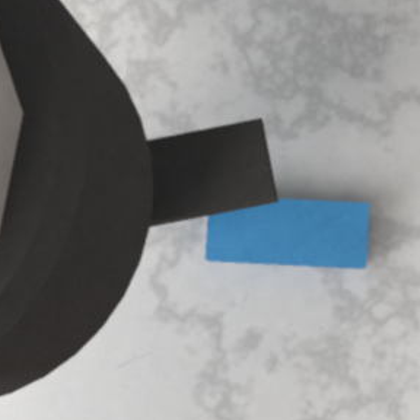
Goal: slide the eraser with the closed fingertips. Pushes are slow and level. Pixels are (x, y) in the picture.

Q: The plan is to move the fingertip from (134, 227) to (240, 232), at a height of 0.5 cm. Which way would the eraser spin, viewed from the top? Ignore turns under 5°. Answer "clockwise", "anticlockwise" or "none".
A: none
